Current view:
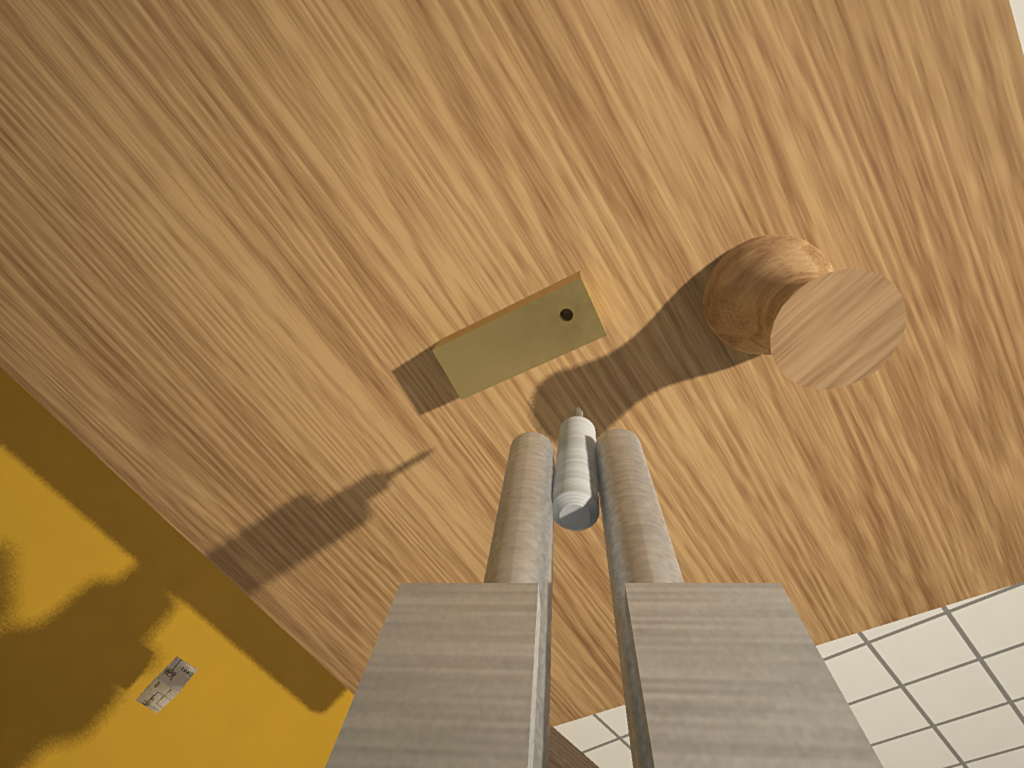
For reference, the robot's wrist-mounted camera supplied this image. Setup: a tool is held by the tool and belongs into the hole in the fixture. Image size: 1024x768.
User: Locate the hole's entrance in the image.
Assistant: (566,315)
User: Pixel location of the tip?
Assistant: (578,407)
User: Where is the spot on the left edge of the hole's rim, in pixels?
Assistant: (559,315)
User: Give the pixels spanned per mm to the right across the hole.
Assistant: 2.8
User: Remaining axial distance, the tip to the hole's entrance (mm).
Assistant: Unclear from nearly end-on: about 20 to 38 mm. A look from the side would help.
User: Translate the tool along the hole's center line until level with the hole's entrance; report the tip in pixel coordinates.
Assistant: (576,376)
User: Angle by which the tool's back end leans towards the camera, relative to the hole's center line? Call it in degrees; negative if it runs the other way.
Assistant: 1
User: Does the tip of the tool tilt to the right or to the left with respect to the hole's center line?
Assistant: right
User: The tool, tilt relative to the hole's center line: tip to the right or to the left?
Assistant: right
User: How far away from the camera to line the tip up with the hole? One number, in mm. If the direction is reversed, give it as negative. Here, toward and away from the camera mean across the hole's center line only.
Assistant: -23.8
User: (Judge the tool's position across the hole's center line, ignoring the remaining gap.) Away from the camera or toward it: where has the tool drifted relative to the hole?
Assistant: Away from it
